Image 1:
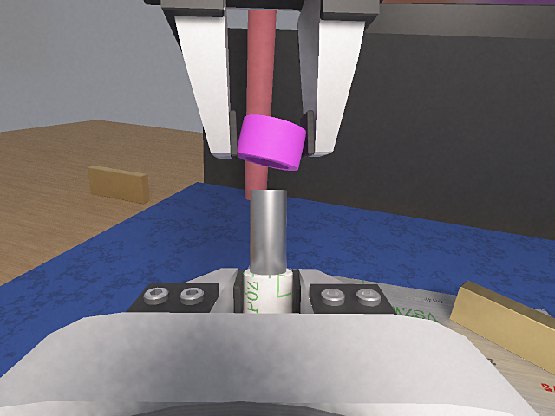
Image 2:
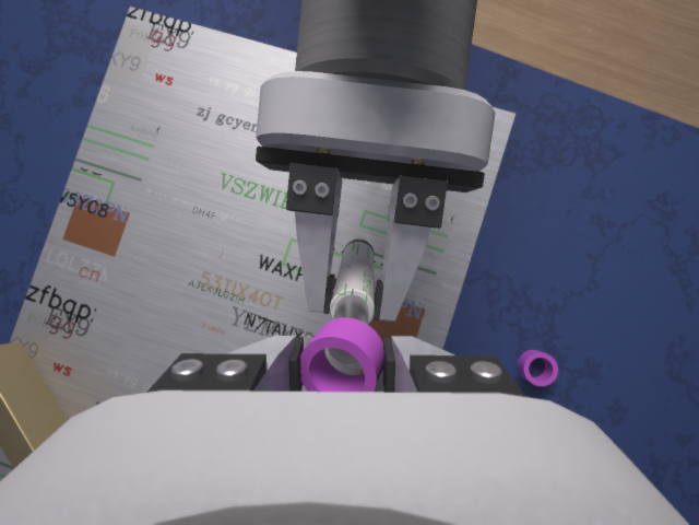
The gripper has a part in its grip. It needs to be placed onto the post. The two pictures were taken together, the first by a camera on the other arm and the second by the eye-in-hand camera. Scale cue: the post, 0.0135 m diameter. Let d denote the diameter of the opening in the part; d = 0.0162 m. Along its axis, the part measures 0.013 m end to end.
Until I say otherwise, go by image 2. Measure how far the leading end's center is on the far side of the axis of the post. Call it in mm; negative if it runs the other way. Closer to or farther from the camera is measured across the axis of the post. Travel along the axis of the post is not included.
-3.5
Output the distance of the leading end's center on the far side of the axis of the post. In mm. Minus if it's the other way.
-3.5
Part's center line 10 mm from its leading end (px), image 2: (340, 368)
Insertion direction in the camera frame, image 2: [0.05, -0.29, 0.96]
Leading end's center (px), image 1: (266, 163)
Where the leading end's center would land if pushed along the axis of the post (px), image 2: (351, 337)
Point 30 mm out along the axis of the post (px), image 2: (341, 401)
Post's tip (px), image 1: (268, 190)
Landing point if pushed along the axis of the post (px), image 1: (266, 189)
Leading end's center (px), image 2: (349, 351)
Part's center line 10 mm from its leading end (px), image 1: (273, 135)
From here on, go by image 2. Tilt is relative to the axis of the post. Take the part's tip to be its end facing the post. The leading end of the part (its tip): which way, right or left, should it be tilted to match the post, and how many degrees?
Left, 13°
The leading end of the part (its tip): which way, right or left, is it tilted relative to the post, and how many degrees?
Right, 13°
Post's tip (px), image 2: (347, 346)
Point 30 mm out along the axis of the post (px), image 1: (269, 107)
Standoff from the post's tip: 9.5 mm
